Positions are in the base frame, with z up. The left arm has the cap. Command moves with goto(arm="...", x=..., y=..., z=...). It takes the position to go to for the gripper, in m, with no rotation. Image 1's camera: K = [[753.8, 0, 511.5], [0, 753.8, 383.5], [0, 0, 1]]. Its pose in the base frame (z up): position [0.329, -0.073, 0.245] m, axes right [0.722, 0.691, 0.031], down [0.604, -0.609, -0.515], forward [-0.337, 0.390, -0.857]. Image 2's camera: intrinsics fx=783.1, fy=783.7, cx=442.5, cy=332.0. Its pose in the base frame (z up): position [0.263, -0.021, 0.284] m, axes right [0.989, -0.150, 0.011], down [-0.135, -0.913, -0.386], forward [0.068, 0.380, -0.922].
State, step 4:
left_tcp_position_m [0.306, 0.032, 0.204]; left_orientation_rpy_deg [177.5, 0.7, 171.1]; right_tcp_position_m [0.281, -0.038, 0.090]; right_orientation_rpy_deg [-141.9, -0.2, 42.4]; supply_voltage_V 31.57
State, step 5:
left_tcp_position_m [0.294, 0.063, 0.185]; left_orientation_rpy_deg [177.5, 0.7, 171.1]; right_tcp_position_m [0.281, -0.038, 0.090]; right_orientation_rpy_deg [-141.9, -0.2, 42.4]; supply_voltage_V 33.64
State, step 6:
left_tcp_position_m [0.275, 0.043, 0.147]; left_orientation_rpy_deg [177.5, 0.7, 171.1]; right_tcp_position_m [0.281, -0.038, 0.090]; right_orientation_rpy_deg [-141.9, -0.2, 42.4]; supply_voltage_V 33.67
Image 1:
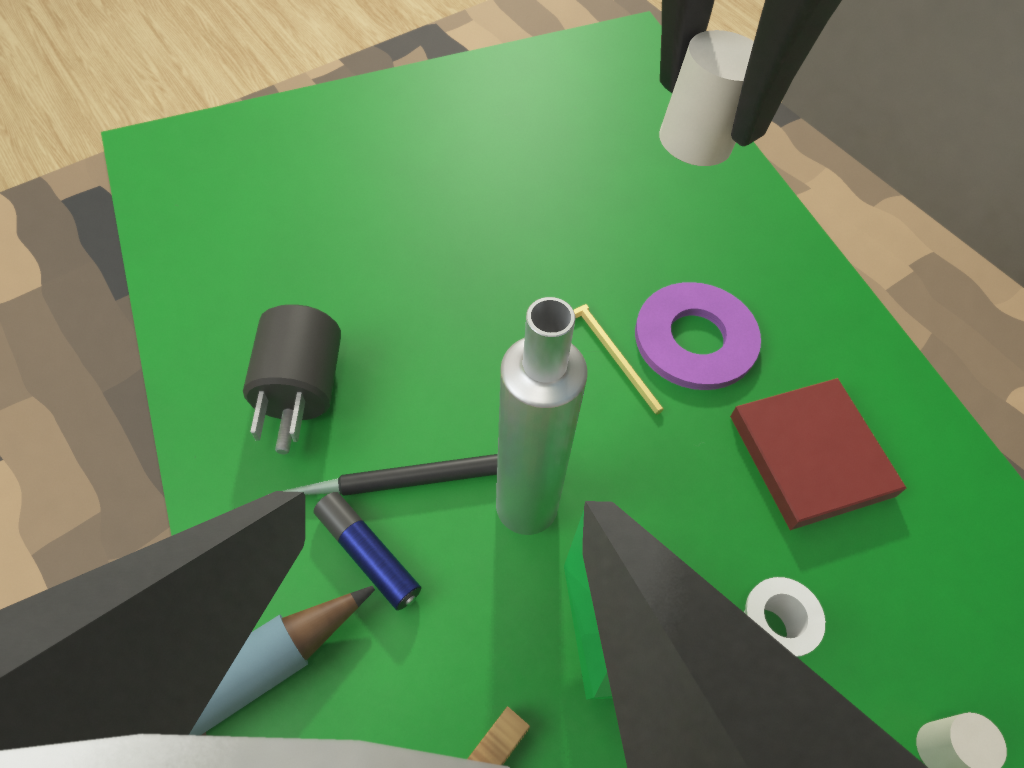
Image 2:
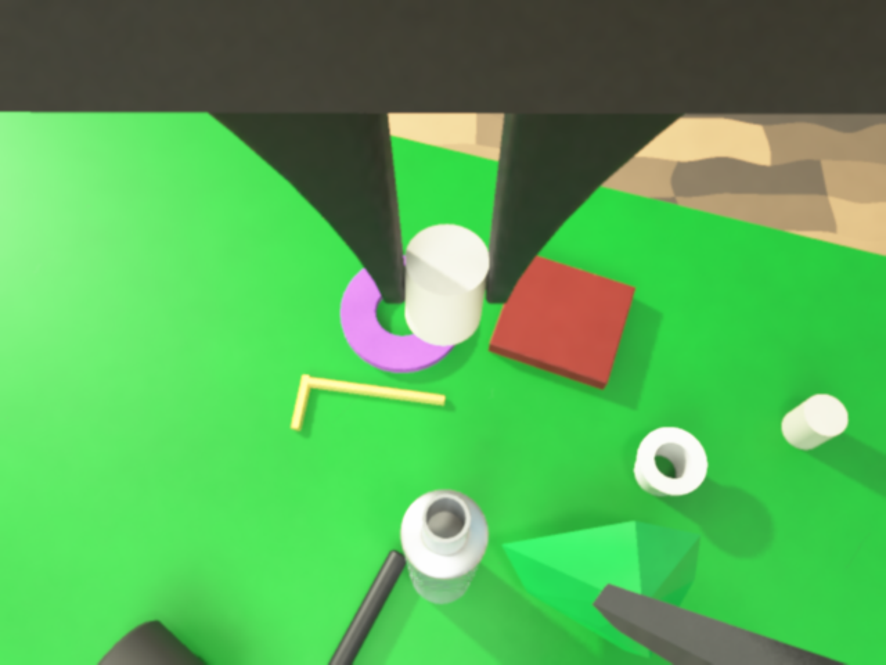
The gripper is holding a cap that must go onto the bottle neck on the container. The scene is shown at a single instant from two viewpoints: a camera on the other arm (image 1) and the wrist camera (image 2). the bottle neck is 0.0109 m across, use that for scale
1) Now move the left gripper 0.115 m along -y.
goto(arm="left", x=0.275, y=-0.072, z=0.147)
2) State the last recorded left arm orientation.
[177.5, 0.7, 171.1]
